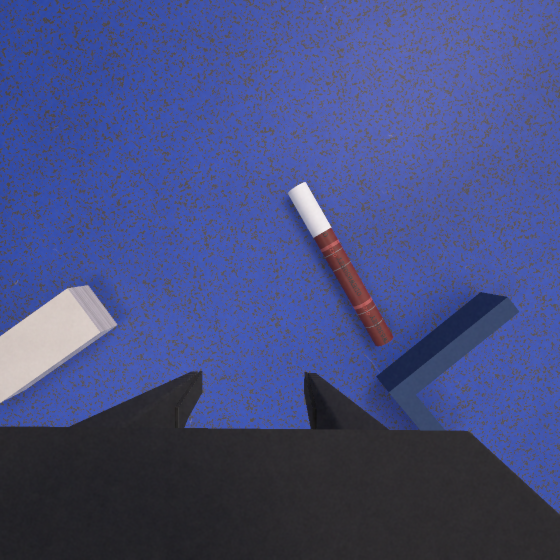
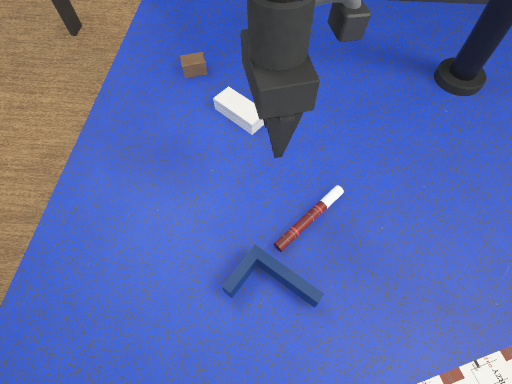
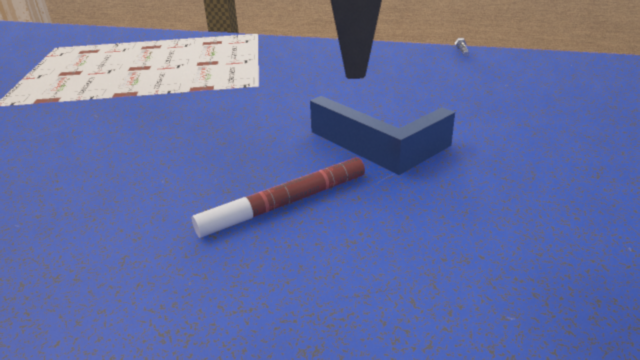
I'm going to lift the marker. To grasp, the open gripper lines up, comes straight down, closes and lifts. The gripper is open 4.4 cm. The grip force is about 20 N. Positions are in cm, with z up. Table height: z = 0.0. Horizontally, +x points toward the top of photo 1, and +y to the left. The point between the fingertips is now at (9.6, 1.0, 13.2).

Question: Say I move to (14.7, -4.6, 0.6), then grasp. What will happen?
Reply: It's held firmly, and lifts cleanly.
